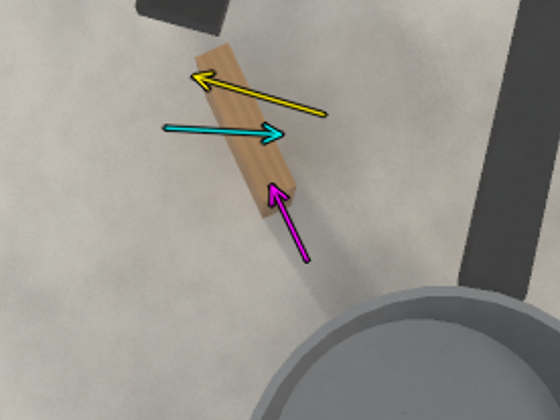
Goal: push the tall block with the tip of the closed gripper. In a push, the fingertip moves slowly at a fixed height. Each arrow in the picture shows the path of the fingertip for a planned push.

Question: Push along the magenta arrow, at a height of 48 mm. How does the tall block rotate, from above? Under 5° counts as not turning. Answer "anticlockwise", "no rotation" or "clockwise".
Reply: no rotation
